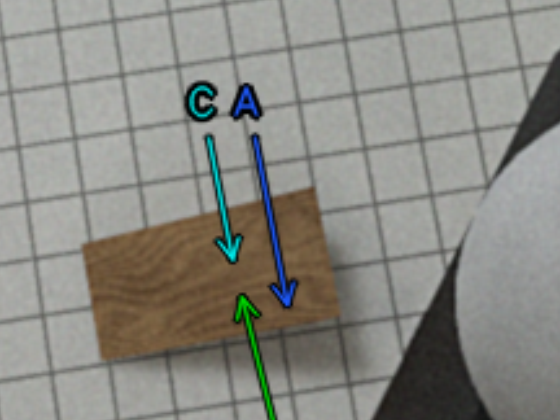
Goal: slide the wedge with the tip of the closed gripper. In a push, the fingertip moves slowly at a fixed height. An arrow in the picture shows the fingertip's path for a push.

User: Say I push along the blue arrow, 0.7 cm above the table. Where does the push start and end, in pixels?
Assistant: From (254, 137) to (287, 304)

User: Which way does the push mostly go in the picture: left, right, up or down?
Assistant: down

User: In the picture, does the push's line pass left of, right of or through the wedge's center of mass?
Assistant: Right of it

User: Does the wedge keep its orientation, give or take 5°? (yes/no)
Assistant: no
